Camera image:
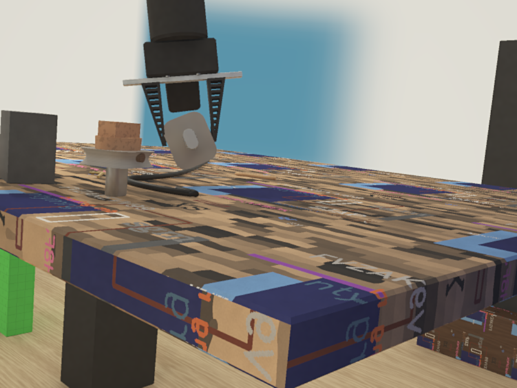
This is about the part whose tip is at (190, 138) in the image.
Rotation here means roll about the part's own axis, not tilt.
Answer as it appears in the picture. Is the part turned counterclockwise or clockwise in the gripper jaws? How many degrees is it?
Counterclockwise, 17°
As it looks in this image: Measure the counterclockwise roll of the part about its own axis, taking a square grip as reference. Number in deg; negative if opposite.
17
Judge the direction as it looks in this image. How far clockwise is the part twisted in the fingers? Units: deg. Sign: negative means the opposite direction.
-17
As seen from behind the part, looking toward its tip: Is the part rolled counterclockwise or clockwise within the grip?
Clockwise
